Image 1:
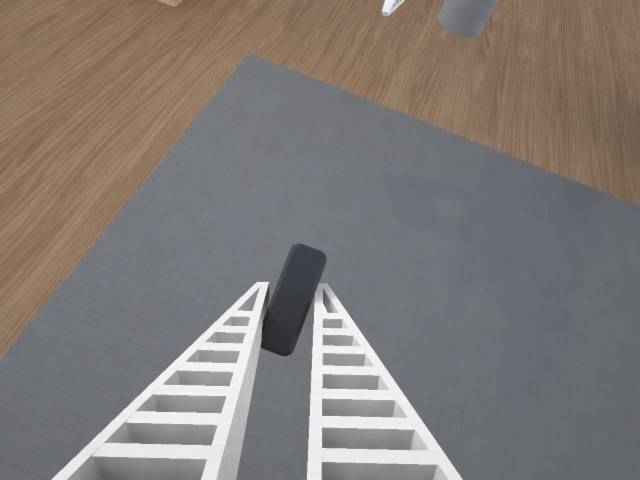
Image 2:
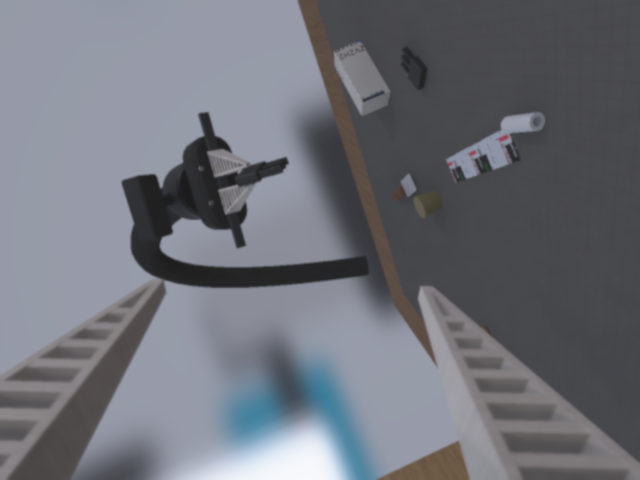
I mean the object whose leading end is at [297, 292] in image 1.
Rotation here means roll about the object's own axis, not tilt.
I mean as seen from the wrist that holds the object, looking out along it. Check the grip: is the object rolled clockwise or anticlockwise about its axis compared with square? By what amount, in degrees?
Clockwise, 19°

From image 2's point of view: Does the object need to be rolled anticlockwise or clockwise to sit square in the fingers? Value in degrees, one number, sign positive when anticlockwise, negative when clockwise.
-19
